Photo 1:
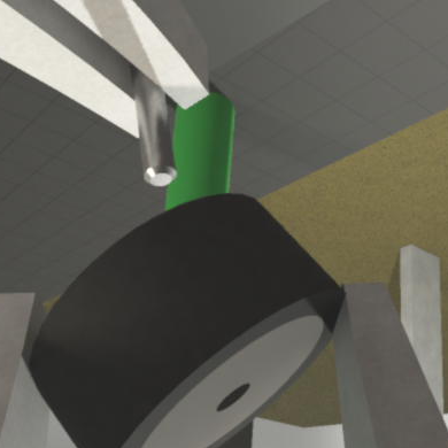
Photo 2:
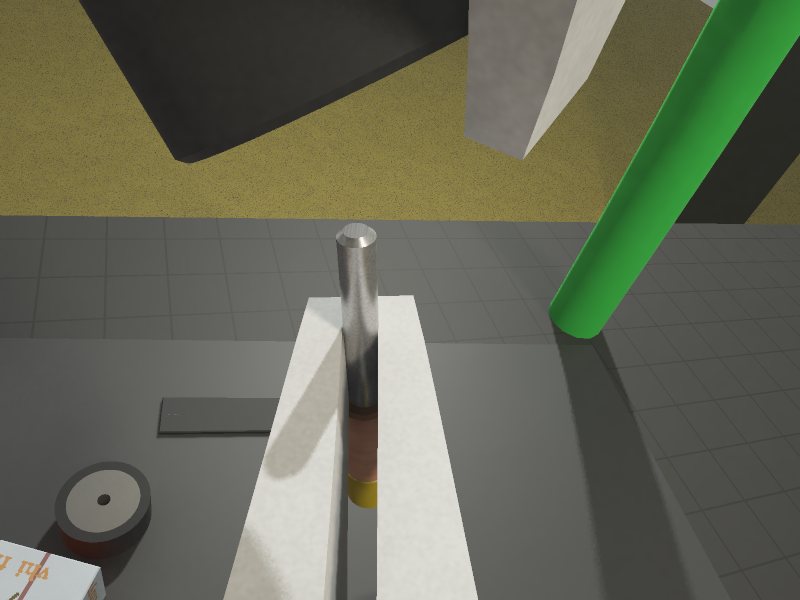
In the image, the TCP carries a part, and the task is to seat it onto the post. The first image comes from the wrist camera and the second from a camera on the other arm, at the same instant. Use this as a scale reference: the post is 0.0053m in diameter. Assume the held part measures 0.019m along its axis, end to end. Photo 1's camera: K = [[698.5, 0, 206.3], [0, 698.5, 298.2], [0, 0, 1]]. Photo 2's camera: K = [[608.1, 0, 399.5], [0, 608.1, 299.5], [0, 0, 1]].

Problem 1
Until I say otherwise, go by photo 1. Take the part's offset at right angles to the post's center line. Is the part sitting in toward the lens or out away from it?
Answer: in
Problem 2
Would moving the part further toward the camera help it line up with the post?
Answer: No
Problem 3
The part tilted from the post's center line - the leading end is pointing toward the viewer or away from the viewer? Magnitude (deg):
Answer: away, 2 degrees
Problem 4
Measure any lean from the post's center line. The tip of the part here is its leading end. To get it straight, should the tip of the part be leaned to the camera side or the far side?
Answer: Lean it 2° to the camera side.
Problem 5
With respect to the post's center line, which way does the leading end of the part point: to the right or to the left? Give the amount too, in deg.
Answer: left, 29 degrees
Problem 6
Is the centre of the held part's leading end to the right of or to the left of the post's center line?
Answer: left
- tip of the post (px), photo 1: [160, 179]
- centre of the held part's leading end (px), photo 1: [153, 298]
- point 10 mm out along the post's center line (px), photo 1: [168, 233]
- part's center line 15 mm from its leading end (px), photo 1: [216, 376]
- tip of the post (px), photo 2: [355, 230]
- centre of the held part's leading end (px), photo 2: [364, 72]
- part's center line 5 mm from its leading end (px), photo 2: [342, 23]
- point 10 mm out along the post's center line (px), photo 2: [352, 159]
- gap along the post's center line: 21.5 mm
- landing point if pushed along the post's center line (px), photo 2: [370, 245]
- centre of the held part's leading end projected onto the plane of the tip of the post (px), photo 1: [138, 176]
